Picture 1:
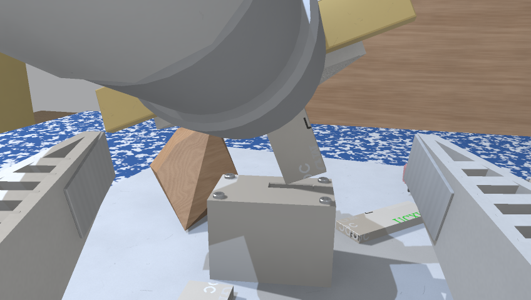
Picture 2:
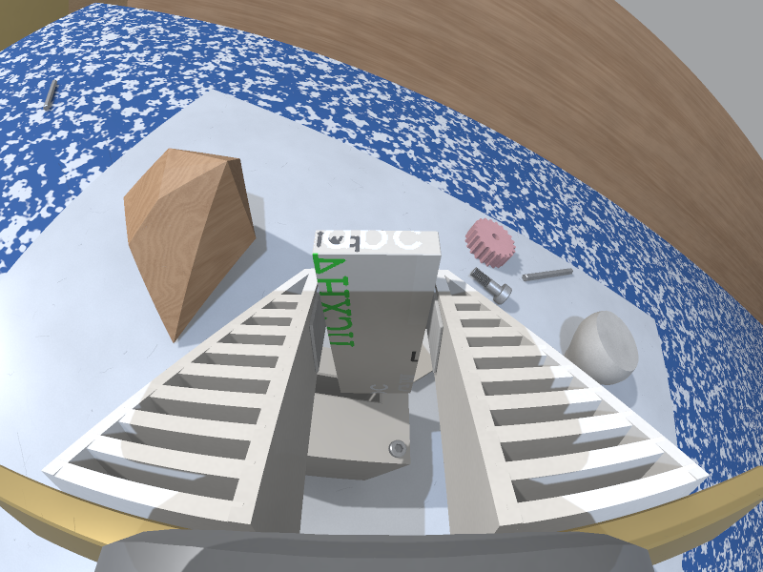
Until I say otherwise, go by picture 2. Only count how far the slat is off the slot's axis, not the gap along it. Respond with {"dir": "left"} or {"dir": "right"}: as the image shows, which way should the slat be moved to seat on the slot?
{"dir": "left"}

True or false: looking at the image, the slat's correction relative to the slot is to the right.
False

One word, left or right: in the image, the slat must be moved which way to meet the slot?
left

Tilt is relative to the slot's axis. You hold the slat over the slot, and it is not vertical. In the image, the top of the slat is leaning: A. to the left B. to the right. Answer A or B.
A

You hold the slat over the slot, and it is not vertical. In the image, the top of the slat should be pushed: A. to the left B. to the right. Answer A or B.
B

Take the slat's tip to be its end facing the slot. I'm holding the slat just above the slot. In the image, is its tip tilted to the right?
Yes
